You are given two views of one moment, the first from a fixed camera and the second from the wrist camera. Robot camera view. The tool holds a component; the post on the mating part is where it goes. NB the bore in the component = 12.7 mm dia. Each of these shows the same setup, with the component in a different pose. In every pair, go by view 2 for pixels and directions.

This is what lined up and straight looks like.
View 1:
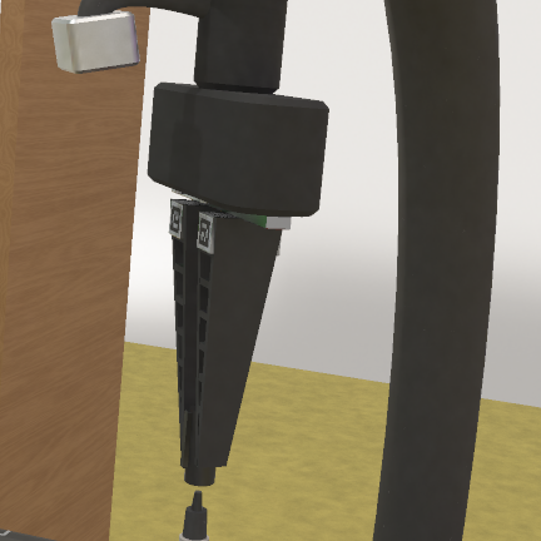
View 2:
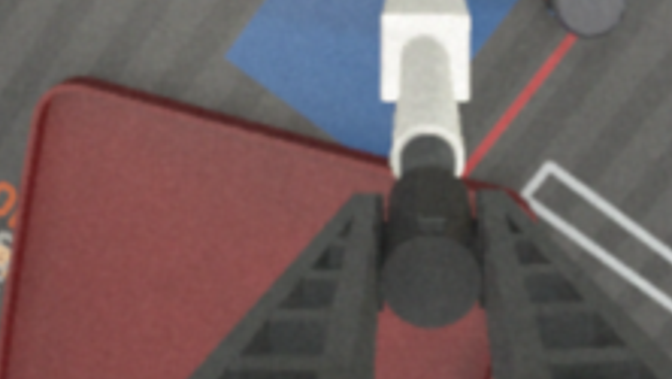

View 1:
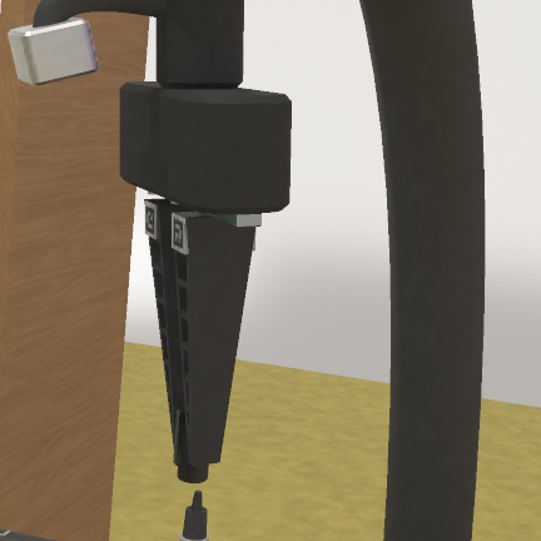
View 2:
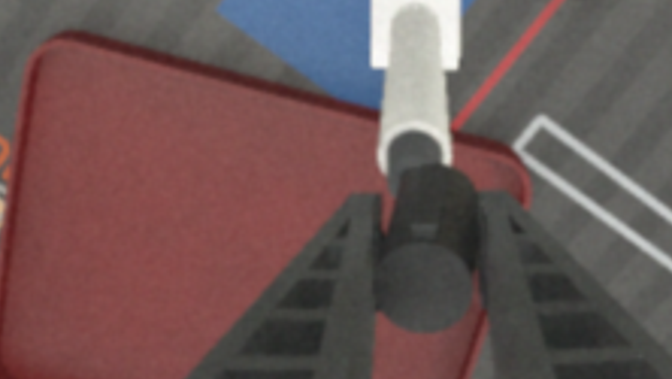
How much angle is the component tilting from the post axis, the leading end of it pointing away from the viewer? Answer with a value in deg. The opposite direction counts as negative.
+2
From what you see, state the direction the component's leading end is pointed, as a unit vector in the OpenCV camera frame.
[0.05, -0.26, 0.96]

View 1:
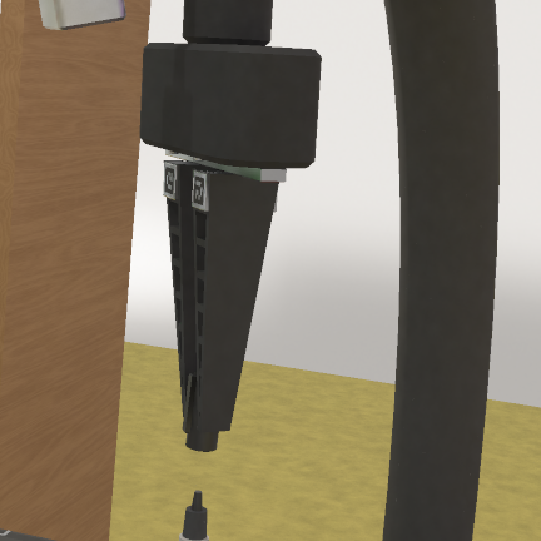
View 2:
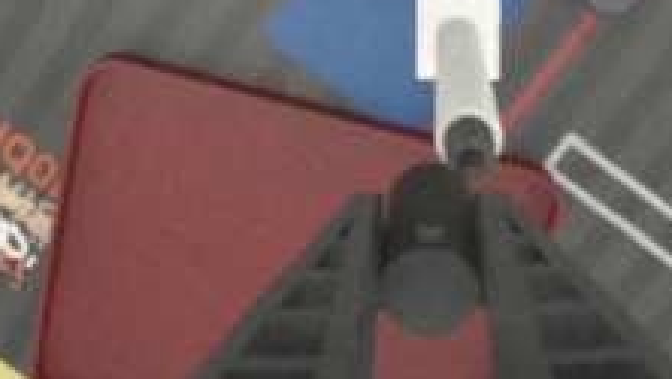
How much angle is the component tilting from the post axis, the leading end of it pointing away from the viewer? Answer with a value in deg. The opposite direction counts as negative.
-2
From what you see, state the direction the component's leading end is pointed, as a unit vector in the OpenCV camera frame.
[-0.01, -0.29, 0.96]
